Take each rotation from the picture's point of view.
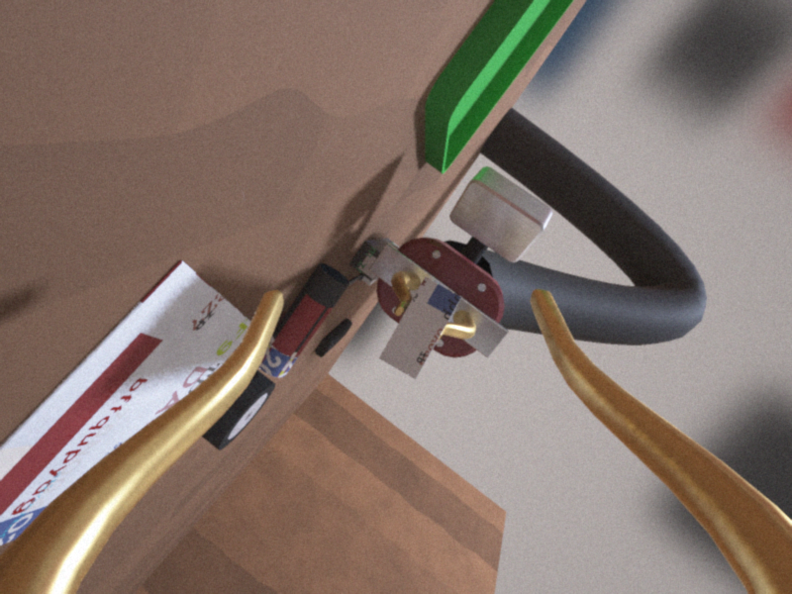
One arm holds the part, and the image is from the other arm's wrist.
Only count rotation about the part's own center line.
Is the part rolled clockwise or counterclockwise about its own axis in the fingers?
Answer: counterclockwise
